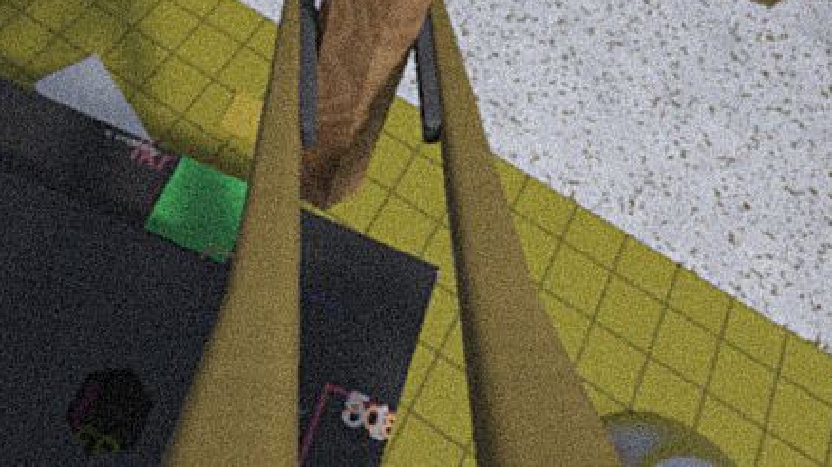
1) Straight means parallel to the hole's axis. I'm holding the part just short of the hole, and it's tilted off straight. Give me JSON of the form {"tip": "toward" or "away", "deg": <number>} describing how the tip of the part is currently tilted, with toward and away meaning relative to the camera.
{"tip": "toward", "deg": 3}
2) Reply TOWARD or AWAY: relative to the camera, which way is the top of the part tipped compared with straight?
AWAY
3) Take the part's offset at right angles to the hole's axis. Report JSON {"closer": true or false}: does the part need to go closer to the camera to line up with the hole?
{"closer": true}
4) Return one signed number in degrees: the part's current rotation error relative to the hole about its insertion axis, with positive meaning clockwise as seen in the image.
-24
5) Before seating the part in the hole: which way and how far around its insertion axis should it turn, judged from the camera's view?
clockwise 24°
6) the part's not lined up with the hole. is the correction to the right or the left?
to the left
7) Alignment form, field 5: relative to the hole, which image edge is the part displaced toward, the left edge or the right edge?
Right edge
